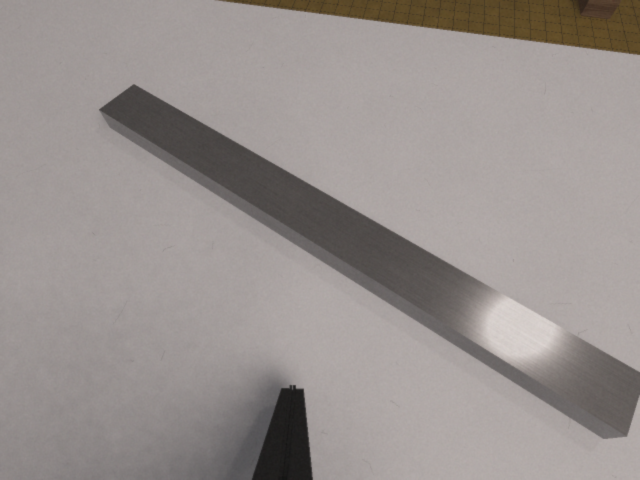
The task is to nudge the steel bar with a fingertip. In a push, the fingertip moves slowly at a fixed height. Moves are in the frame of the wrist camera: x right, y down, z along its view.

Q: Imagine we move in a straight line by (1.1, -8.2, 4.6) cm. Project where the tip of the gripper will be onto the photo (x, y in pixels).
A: (323, 183)

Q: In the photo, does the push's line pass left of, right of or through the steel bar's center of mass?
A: Through it

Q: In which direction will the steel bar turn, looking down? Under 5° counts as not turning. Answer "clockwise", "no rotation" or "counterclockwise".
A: no rotation
